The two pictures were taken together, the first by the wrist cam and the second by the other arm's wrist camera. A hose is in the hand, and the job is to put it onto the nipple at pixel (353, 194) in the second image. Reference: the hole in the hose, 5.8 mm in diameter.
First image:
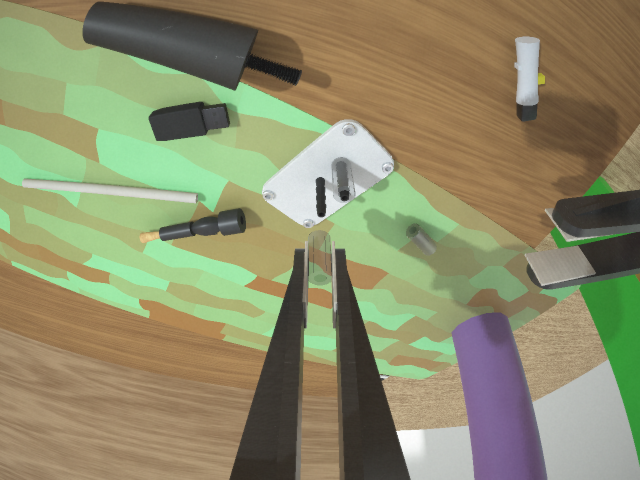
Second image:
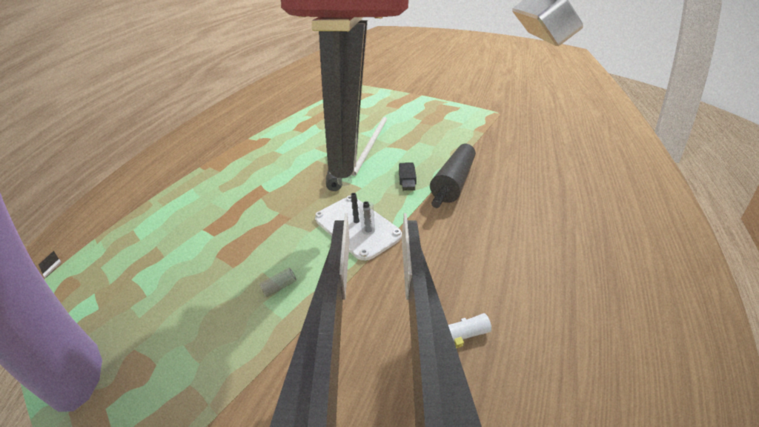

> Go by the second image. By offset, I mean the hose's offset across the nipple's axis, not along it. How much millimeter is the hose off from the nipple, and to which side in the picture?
5 mm to the left
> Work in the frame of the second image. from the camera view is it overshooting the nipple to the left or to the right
to the left
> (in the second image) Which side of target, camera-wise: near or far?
Far.
